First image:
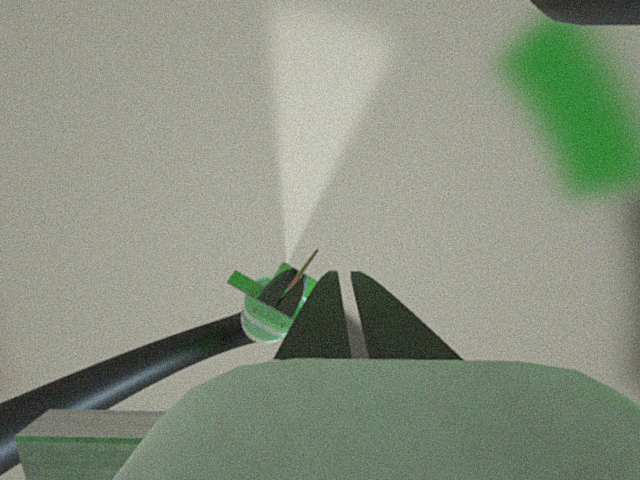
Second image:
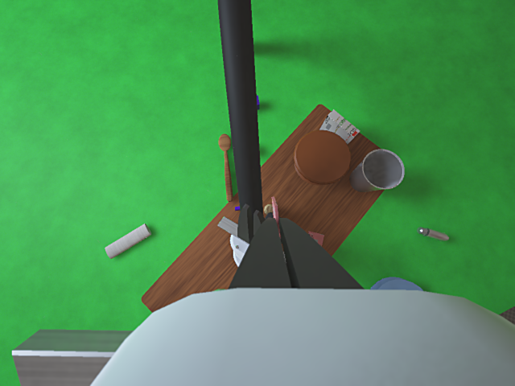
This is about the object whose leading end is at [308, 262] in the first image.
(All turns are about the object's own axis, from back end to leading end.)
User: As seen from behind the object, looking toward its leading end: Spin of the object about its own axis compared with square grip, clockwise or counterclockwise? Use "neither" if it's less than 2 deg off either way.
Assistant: counterclockwise
